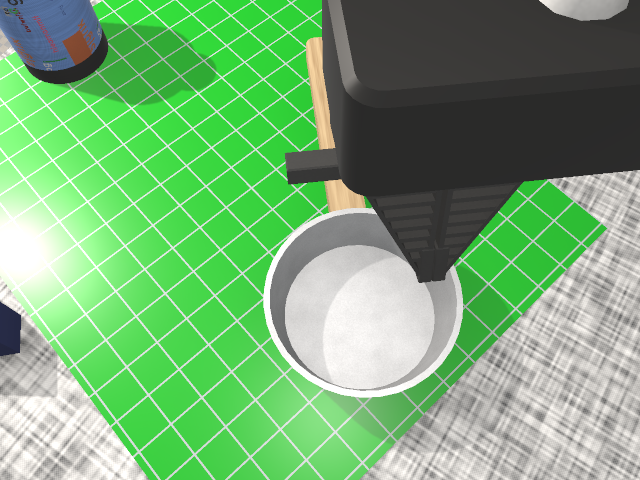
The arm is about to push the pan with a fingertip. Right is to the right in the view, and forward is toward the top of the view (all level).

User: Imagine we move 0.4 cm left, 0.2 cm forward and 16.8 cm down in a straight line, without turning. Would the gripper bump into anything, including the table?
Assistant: Yes.
